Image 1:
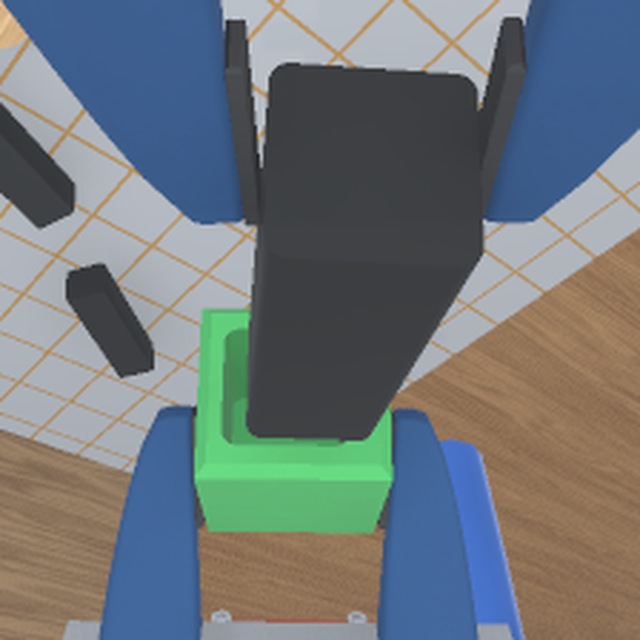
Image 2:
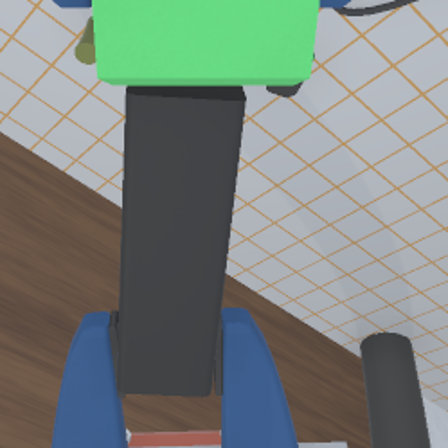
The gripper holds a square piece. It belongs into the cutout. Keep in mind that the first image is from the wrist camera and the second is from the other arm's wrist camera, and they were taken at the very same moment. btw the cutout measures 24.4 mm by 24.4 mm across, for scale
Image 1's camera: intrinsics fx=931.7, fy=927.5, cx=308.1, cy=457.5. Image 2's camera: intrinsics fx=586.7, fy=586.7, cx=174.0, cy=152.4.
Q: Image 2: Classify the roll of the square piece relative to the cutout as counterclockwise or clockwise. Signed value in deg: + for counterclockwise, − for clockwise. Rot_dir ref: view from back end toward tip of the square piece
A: 0
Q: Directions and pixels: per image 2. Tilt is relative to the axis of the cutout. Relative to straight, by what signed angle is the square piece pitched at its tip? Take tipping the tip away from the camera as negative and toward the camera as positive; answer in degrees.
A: -6°
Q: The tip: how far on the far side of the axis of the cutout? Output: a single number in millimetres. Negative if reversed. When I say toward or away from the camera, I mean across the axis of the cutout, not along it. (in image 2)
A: -0.9
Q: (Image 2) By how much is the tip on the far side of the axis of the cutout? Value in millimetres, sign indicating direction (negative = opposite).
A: -0.9
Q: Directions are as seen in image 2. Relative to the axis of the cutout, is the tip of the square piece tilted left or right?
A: Right
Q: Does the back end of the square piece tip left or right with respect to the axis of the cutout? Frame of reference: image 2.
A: Left
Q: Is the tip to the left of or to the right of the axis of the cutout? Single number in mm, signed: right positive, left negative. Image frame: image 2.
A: -4.5
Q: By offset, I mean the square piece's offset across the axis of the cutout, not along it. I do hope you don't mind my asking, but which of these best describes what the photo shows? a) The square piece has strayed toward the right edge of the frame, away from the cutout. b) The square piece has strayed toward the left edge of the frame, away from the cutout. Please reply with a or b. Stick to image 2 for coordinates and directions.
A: b
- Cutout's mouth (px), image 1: (286, 386)
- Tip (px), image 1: (310, 378)
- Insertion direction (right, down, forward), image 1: [-0.03, 0.33, 0.94]
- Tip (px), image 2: (185, 80)
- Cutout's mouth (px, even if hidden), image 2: (207, 54)
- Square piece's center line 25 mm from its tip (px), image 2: (177, 186)
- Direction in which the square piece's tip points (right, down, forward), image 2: [0.06, -0.91, -0.40]
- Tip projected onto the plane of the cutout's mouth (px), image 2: (185, 56)
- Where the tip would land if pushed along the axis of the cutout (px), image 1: (309, 389)
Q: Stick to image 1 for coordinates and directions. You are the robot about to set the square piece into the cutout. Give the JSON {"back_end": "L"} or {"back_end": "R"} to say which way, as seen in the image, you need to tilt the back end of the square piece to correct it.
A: {"back_end": "L"}
